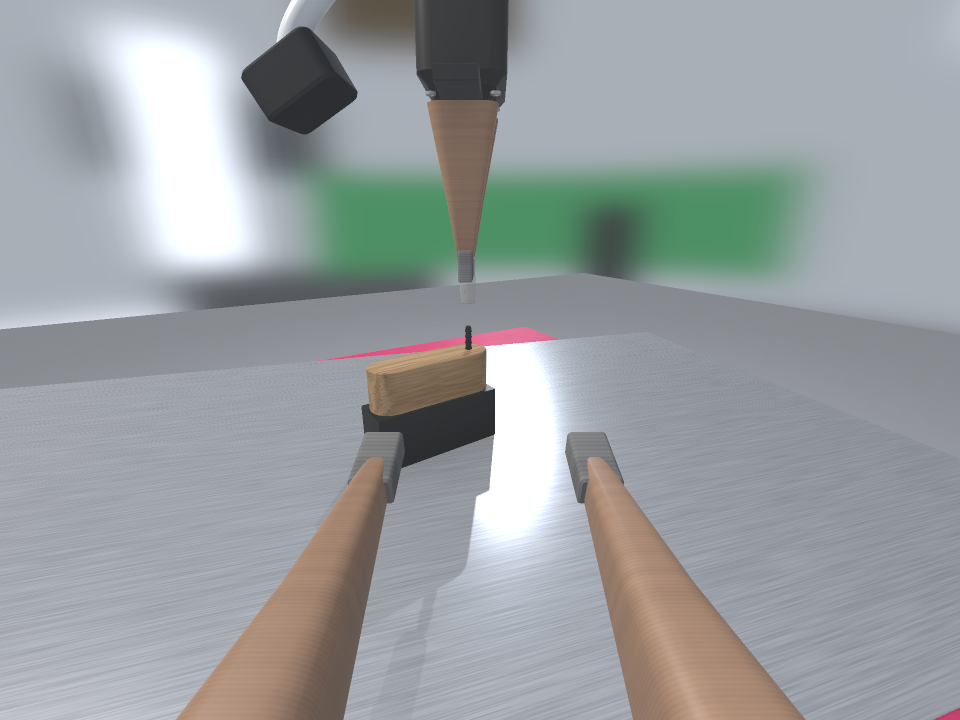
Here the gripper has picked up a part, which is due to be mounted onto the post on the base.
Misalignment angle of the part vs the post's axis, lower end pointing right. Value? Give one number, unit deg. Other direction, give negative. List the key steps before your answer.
Lower end at [468, 302]
10 mm back along its center line: [467, 285]
If it were straight, that would be at [467, 285]
The difference has a component of 0.1 px left
At about 1.69 px/mm, that's 0.1 / 1.69 = 0.1 mm
Its rear end leans asin(0.1 / 10) = 1° that way, so its lower end points right
Answer: 1
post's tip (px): [468, 326]
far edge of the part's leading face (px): [468, 301]
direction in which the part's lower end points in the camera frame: [0.01, 0.94, 0.33]
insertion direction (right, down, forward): [0.00, 0.94, 0.33]
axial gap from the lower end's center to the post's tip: 10.4 mm
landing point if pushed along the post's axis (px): [468, 319]
